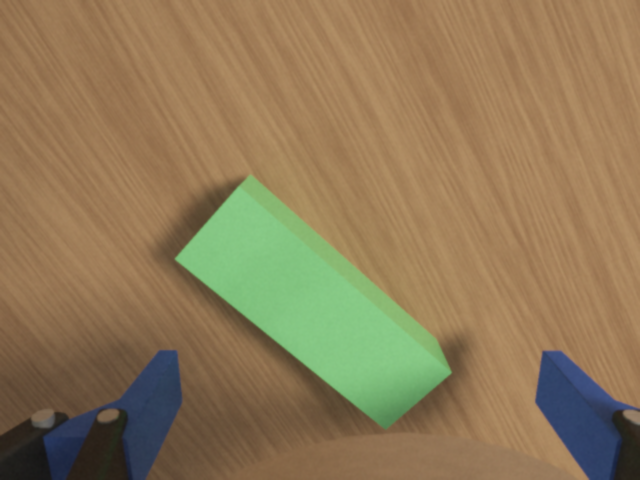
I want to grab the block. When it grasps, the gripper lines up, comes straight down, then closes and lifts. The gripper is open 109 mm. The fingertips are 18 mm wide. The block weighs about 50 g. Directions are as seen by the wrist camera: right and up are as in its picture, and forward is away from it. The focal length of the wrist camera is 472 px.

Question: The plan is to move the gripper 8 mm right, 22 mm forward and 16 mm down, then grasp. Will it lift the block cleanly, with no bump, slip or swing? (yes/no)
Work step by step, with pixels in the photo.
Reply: Open fingertips: (222, 404) and (532, 405)
Their height above the table: 11 mm
Way in: clear.
The fingers overlap it by 11 mm from their tips.
They only catch its edge, so the first finger pushes it aside.
Answer: no

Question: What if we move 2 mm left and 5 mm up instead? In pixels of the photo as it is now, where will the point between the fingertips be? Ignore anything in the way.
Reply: (352, 359)

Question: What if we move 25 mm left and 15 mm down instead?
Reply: (277, 427)

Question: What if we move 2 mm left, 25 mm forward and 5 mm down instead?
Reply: (346, 370)

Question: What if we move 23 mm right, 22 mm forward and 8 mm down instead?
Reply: (418, 382)

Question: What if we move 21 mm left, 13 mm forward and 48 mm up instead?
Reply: (292, 220)
